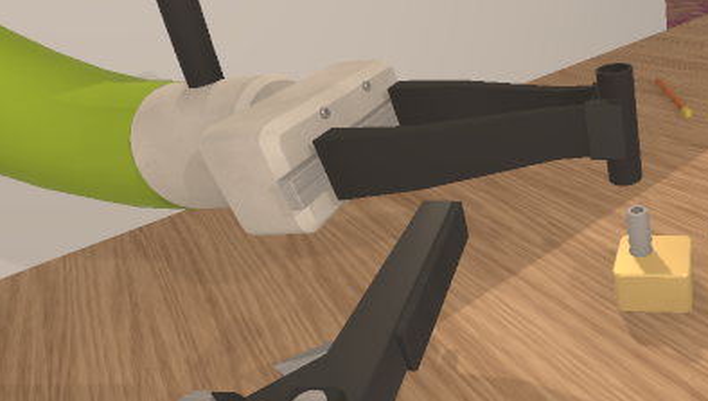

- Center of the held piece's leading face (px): [625, 178]
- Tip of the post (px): [637, 210]
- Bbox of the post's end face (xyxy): [627, 204, 646, 215]
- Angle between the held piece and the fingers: 90°
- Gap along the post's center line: 22.7 mm
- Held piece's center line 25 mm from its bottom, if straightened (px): [620, 128]
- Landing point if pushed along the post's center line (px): [630, 219]
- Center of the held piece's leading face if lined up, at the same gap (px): [632, 169]
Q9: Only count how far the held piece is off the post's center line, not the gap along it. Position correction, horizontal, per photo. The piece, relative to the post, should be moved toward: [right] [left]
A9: Right
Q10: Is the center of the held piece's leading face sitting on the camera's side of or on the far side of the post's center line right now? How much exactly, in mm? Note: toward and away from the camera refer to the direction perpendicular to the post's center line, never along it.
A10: 7.3 mm to the camera's side
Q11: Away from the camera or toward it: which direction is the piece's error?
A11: Toward the camera.
